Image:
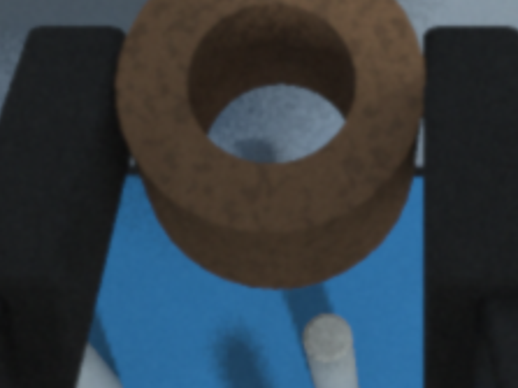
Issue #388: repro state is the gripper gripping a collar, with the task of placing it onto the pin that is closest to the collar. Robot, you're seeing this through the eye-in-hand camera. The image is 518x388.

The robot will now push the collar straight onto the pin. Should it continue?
Yes. It's lined up and straight, so push it straight on.
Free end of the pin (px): [327, 336]
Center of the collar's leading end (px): [279, 156]
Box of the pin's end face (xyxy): [307, 317, 346, 356]
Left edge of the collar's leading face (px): [143, 154]
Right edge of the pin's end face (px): [347, 336]
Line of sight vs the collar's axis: 17°
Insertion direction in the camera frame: [-0.01, 0.37, 0.93]
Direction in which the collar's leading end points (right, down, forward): [-0.04, 0.37, 0.93]
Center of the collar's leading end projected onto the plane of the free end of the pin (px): [316, 329]
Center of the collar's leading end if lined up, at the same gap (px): [295, 166]
